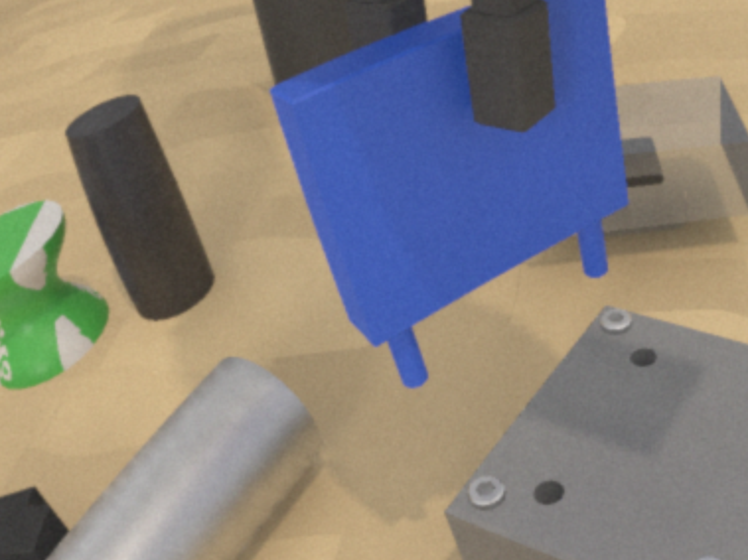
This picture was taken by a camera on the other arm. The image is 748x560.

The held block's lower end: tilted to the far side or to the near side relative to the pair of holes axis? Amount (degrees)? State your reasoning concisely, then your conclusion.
Lower end at (510, 324)
30 mm back along its center line: (470, 156)
If it were straight, that would be at (477, 157)
The difference has a component of 2.5 px to the far side
At about 3.4 px/mm, that's 2.5 / 3.4 = 0.7 mm
Its top leans asin(0.7 / 30) = 1° that way, so its lower end points to the near side
So: 1° to the near side

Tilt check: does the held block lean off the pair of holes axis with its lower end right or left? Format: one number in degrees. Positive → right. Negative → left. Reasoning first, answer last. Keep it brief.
Lower end at (510, 324)
30 mm back along its center line: (470, 156)
If it were straight, that would be at (477, 157)
The difference has a component of 7.3 px left
At about 7.27 px/mm, that's 7.3 / 7.27 = 1.0 mm
Its top leans asin(1.0 / 30) = 2° that way, so its lower end points right
So: 2

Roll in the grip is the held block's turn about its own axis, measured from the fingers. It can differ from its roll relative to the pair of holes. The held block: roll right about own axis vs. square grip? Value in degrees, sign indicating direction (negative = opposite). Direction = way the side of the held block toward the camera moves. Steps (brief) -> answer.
Across its lower end, its midline runs from (405, 388) to (605, 267)
Square in the fingers, that would run from (438, 407) to (572, 255)
So it's rolled about 22° left
So: -22

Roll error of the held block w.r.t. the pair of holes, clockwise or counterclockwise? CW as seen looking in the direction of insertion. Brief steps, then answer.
Across its lower end, its midline runs from (405, 388) to (605, 267)
Matched to the pair of holes, that would run from (438, 407) to (572, 255)
So it's rolled about 22° clockwise
So: Clockwise
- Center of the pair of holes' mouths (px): (599, 419)
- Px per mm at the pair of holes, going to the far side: 4.1
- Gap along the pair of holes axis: 23.8 mm
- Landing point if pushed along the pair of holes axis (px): (532, 427)
